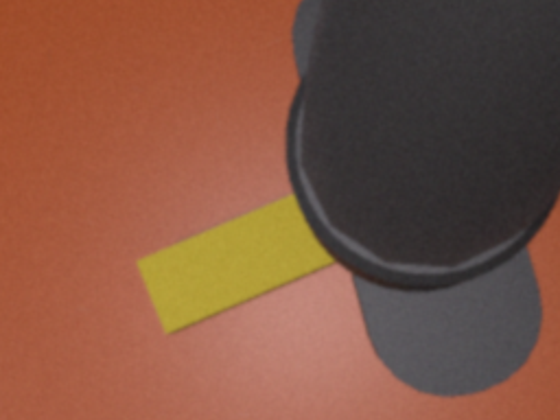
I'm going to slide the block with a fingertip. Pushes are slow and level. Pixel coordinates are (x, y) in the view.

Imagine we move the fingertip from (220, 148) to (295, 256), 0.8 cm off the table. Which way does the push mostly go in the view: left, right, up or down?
down

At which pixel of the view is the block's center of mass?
(247, 258)

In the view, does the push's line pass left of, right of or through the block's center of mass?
Right of it

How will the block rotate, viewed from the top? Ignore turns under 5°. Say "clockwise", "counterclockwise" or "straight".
clockwise
